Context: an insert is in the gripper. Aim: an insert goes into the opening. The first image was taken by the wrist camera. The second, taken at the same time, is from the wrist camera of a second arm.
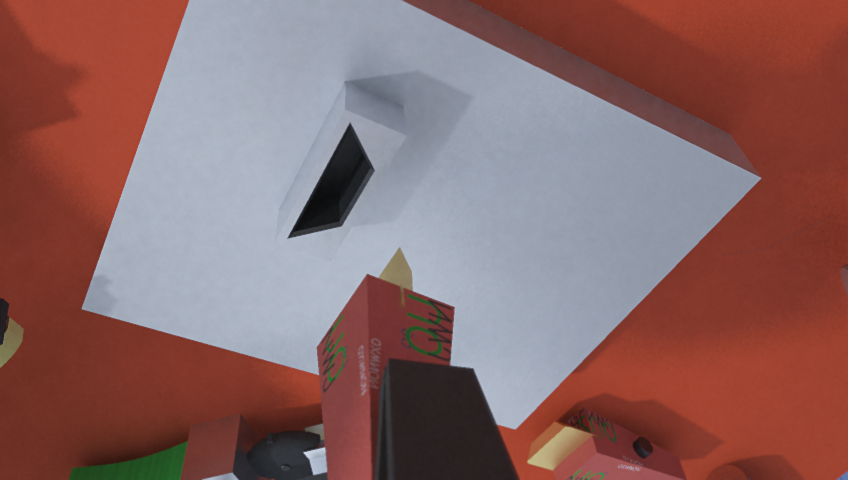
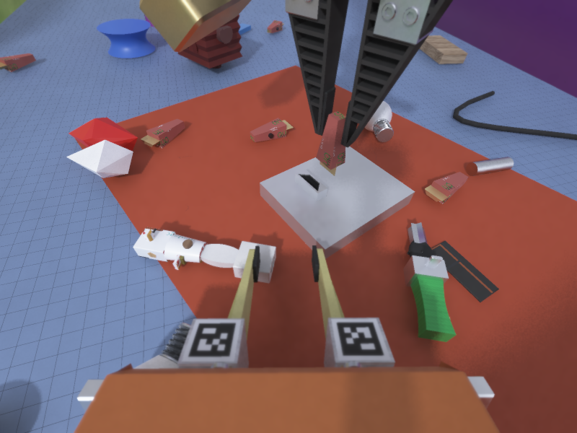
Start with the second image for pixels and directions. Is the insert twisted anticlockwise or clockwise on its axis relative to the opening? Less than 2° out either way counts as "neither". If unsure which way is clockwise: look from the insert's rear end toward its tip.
neither
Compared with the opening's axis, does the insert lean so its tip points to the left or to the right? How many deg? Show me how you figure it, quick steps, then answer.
Tip at [328, 169]
30 mm back along its center line: [335, 126]
If it were straight, that would be at [337, 125]
The difference has a component of 1.1 px to the left
At about 1.86 px/mm, that's 1.1 / 1.86 = 0.6 mm
Its rear end leans asin(0.6 / 30) = 1° that way, so its tip points to the right
=> 1° right
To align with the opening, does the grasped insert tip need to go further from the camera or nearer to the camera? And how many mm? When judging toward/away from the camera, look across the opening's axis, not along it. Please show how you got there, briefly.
The second image: tip at [328, 169], opening at [311, 180]
The first image: tip at [384, 287], opening at [337, 191]
Let g be the gap along the axis, d the offset away from the second image's camera, and s the offset to the right in the second image
s ≈ 9.8 mm
In the second image it looks 8.4 mm out along the axis: 0.75 g + 0.66 d - 0.02 s = 8.4
In the first image it looks 6.2 mm across the axis (right is positive): 0.94 d + 0.34 s = 6.2
Solving: g = 8.8 mm, d = 3.1 mm
=> 3.1 mm nearer
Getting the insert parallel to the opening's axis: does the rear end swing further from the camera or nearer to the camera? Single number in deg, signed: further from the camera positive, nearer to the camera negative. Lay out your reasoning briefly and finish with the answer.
If it were straight, the insert would be seen about 51° from end-on
It's seen about 50° from end-on
Its rear end leans 51 - 50 = 1° nearer to the camera, so its tip points further from the camera
=> 1
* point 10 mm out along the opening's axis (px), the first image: [336, 242]
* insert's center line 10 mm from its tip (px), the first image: [384, 346]
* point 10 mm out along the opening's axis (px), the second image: [312, 168]
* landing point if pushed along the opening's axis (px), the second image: [326, 179]
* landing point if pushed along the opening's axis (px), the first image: [382, 242]
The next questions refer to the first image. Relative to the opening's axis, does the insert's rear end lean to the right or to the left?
left
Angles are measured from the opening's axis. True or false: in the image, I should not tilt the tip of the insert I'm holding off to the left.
False
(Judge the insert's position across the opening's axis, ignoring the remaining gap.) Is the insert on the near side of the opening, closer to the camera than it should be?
No
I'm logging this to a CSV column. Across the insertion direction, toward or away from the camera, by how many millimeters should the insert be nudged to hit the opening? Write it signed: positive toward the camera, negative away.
8.5
